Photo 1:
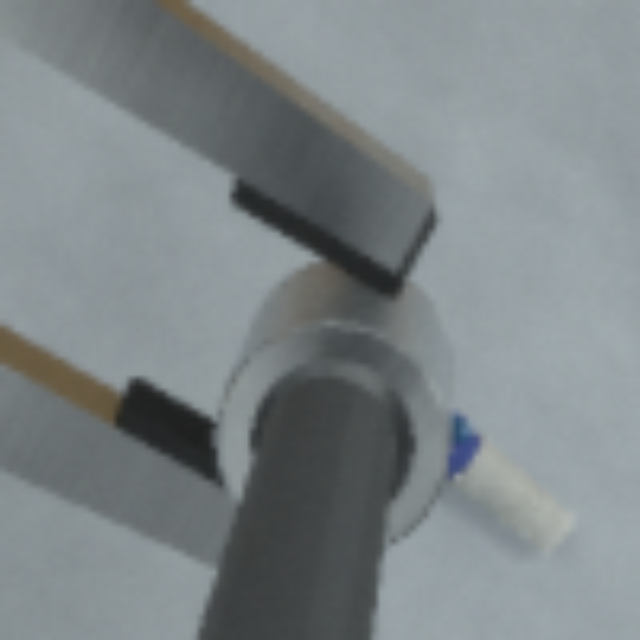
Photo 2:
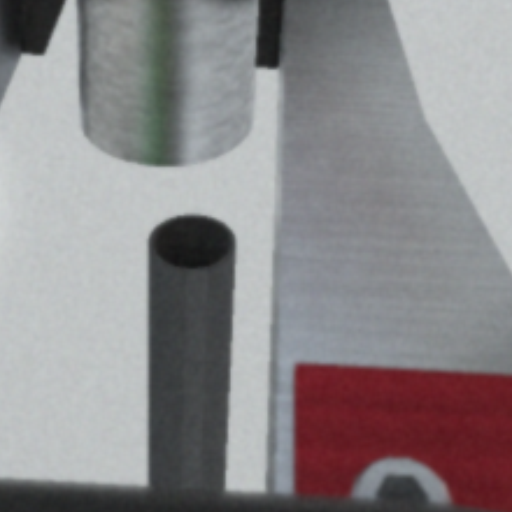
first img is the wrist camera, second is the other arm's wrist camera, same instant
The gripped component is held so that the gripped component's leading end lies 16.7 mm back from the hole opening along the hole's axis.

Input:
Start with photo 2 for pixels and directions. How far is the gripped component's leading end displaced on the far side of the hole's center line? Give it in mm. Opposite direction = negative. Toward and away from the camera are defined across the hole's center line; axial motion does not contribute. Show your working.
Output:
Photo 2: tip at (192, 242), hole at (167, 118)
Photo 1: tip at (328, 444), hole at (332, 443)
Let g be the gap along the axis, d the offset away from photo 2's camera, and s the offset to the right in photo 2
s ≈ 3.1 mm
In photo 2 it looks 14.9 mm out along the axis: 0.84 g - 0.55 d + 0.01 s = 14.9
In photo 1 it looks -0.3 mm across the axis (right is positive): 0.93 d + 0.37 s = -0.3
Solving: g = 16.7 mm, d = -1.6 mm
So: -1.6
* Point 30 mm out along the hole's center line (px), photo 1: (314, 529)
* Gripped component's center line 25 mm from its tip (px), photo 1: (312, 520)
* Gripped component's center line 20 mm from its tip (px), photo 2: (189, 366)
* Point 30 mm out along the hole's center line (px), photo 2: (165, 317)
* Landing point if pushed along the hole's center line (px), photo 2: (195, 125)
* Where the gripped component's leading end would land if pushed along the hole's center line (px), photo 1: (338, 402)
